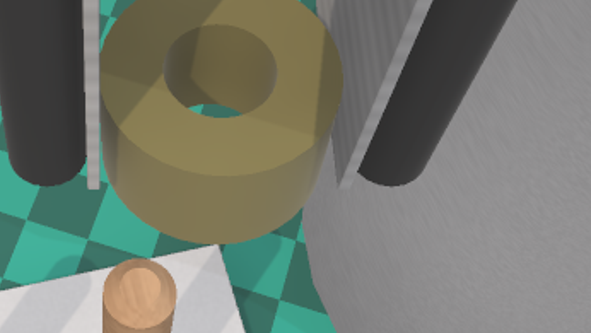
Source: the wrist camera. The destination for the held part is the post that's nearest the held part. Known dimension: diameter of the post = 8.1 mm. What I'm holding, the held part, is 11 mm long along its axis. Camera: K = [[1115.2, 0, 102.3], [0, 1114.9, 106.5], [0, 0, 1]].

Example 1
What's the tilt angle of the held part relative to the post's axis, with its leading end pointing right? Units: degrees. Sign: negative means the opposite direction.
+2
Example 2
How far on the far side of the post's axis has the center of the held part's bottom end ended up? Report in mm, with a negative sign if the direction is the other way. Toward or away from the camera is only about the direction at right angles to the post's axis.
+1
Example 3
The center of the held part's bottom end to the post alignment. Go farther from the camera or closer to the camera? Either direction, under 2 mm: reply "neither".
neither
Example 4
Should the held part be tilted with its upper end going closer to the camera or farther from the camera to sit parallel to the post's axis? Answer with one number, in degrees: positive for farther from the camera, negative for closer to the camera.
-3
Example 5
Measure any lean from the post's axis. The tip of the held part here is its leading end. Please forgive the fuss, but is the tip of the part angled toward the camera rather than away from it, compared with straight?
Yes
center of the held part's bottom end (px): [211, 146]
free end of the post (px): [140, 286]
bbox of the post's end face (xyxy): [120, 267, 160, 306]
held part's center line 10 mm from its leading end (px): [219, 78]
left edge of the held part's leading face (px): [103, 134]
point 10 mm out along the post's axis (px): [143, 250]
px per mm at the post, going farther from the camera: 8.8
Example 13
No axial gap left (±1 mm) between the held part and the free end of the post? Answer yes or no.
no
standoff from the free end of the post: 32 mm
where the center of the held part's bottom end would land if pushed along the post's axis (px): [186, 285]
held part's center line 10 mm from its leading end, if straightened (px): [222, 84]
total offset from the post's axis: 5 mm
